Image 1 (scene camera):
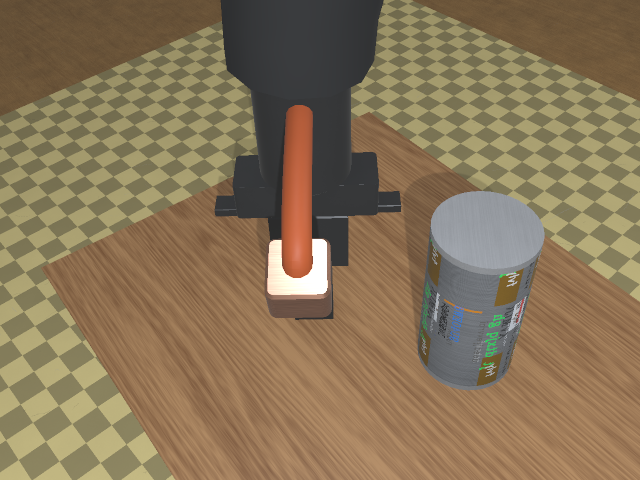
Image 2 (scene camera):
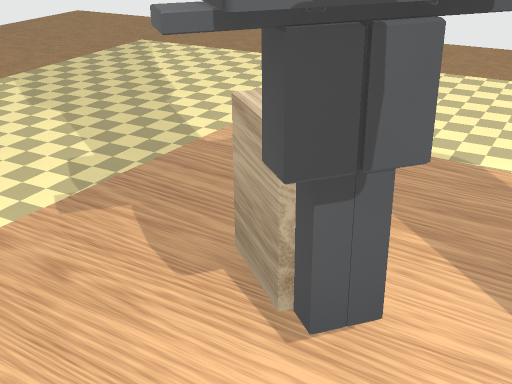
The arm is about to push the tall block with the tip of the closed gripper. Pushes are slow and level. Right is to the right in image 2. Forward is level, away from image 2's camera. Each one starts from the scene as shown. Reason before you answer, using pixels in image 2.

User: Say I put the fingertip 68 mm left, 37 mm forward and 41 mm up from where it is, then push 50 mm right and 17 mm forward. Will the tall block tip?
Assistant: Center of mass: (267, 196)
Path: (153, 174) to (281, 157)
The push is 54 mm up, and the edge of the base is 6 mm past the center of mass.
Tipping takes table friction over about 0.1, and most tables have more.
Answer: Yes.

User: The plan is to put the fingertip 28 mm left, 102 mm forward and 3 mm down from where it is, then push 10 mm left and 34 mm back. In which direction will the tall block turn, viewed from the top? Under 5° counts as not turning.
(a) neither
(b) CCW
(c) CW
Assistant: Center of mass: (267, 196)
Path: (257, 203) to (235, 236)
Looking along the push, its line passes 18 mm right of the center of mass.
Pushing on the right turns it counterclockwise.
Answer: b
